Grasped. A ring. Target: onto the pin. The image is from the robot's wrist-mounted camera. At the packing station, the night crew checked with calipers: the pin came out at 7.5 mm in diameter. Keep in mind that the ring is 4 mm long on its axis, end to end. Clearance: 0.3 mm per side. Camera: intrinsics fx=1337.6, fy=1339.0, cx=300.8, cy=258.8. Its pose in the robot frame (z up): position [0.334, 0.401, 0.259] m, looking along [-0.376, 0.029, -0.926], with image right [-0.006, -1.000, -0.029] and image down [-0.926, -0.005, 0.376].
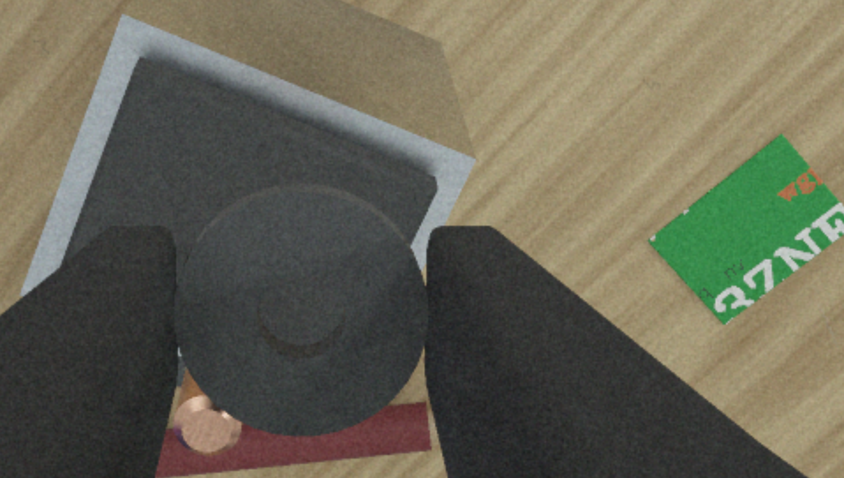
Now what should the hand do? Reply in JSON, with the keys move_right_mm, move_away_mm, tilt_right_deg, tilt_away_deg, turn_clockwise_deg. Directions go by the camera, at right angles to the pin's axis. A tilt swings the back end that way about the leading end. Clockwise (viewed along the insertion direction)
{"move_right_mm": -7.8, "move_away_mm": 22.2, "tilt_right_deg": -1, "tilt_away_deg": 8, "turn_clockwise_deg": 0}

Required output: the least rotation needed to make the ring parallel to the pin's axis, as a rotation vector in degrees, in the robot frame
[-2, -8, 0]

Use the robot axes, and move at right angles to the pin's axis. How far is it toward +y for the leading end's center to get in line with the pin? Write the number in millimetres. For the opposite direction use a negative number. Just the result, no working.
11

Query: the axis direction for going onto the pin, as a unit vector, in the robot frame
[0.00, 0.00, -1.00]

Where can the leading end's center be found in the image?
(301, 304)

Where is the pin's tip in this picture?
(206, 430)

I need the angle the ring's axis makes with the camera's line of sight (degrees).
16.3

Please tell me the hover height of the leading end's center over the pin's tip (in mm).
13
